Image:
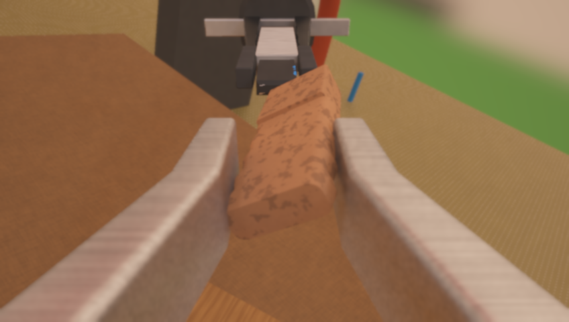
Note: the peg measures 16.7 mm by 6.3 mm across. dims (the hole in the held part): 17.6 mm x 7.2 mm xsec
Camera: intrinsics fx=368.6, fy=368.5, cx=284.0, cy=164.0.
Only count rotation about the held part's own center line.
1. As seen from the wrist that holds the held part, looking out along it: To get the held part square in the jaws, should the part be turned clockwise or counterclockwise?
Clockwise
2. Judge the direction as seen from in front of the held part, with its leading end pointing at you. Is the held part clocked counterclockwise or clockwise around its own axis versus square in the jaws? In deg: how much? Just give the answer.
Clockwise, 29 deg
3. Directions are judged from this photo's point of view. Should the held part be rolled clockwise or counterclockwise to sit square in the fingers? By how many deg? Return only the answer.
Clockwise, 29 deg
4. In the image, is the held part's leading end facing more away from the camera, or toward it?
Away
